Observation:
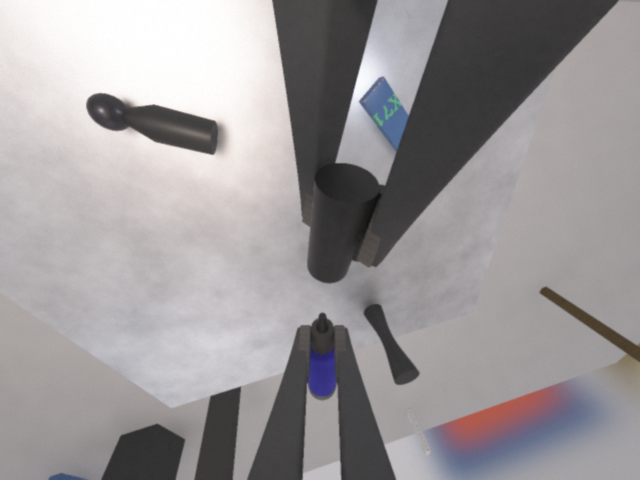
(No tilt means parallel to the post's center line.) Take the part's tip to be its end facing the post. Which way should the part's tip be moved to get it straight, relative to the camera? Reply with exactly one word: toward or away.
toward

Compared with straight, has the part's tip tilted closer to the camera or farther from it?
Farther from the camera.

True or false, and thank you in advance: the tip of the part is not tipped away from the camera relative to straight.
False

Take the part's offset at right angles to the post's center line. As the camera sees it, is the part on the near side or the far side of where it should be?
the far side

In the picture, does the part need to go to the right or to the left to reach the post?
It needs to go to the left.

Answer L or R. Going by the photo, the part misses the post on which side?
R

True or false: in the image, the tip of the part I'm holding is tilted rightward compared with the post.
False

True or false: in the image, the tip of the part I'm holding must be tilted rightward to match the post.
True

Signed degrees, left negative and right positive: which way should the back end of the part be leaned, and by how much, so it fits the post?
-6°
